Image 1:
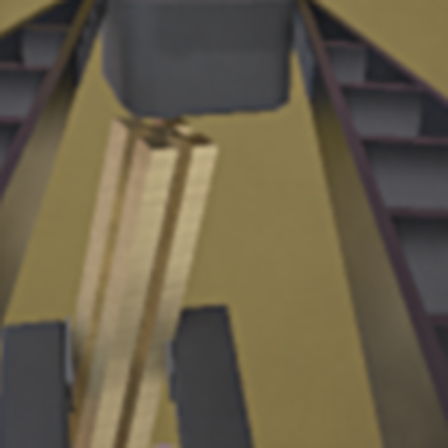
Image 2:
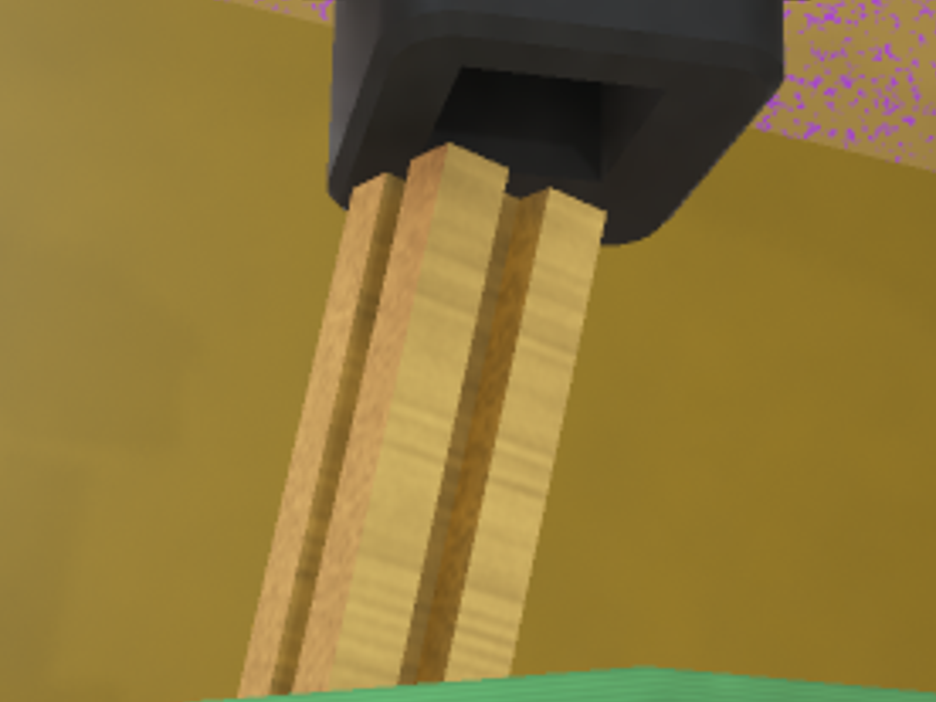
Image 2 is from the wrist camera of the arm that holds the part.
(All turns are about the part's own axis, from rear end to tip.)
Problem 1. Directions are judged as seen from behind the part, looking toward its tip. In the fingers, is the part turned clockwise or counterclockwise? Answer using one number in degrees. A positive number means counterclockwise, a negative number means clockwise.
-26.3
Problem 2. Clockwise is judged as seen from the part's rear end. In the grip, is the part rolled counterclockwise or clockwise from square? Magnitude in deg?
clockwise, 26.3°
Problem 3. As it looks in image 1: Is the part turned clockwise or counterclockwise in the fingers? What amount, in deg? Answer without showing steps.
counterclockwise, 26.3°
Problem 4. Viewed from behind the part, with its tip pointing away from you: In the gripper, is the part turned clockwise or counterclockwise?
clockwise
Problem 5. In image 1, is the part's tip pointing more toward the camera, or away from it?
toward
